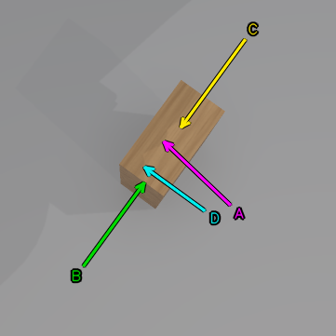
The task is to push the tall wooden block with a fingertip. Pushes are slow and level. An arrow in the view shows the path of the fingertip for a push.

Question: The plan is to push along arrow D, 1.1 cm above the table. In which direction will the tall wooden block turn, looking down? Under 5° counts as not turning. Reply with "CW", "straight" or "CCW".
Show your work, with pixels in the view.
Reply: The push goes from [204, 210] to [145, 167].
In the view, it goes mostly left.
The center of mass is at [166, 151]. Projected to the push's height, it's at [163, 160].
The push's line passes below the center of mass.
Pushing left, below the center of mass, turns it clockwise.
Answer: CW
